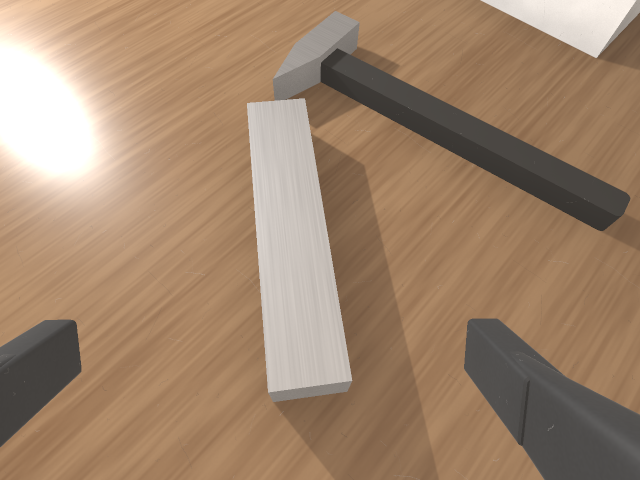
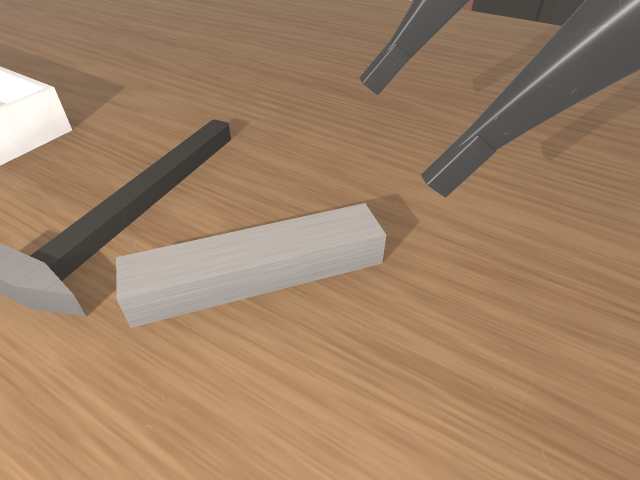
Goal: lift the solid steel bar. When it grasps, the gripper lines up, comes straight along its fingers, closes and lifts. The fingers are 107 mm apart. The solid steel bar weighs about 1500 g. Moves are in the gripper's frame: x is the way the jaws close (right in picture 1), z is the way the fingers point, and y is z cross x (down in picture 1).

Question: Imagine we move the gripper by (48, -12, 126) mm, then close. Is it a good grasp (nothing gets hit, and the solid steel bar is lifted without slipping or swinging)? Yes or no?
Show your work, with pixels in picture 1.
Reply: Open fingertips: (282, 229) and (469, 229)
Their height above the table: 18 mm
Way in: a finger hits the solid steel bar at (277, 248).
Answer: No

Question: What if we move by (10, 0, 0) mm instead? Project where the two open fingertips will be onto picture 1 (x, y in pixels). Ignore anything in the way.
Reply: (118, 346) and (501, 344)

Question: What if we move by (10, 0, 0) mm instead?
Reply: (116, 346) and (499, 344)
